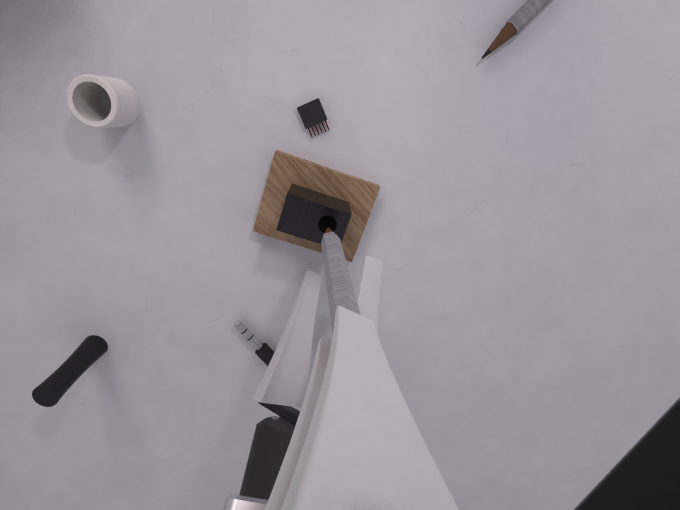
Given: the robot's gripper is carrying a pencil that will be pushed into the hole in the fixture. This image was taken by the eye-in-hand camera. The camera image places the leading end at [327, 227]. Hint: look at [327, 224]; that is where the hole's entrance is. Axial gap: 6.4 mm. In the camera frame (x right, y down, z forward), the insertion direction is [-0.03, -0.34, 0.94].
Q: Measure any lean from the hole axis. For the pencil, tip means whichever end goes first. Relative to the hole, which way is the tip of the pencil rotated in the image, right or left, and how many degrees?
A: Left, 3 degrees

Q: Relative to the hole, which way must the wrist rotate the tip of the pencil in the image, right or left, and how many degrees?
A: Right, 3 degrees

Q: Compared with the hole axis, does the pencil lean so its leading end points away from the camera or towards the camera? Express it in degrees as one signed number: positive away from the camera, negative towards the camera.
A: -1

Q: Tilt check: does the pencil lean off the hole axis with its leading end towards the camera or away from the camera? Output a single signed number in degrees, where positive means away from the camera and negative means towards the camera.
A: -1

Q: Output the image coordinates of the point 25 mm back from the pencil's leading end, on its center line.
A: [330, 240]

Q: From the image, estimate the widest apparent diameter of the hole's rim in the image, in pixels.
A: 19

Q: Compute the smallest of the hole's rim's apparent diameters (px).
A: 18

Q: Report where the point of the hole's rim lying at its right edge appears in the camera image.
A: [336, 224]

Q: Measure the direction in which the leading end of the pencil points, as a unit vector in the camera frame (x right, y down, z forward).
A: [-0.09, -0.36, 0.93]

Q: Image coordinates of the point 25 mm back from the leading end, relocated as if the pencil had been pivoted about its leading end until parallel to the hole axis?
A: [327, 240]

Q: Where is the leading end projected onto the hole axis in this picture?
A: [327, 227]

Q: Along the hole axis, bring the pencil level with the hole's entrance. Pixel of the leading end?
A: [328, 225]
